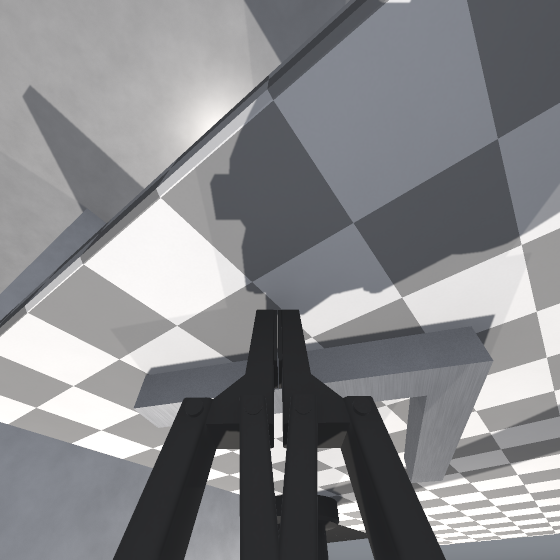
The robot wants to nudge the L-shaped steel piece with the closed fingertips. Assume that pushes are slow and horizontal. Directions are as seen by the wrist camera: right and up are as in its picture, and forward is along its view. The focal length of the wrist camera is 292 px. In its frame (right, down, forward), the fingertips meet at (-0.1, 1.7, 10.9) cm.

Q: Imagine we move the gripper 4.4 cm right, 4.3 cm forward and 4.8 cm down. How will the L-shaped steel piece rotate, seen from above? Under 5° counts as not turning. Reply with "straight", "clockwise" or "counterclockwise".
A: straight

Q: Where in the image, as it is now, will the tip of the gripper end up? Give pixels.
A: (362, 404)
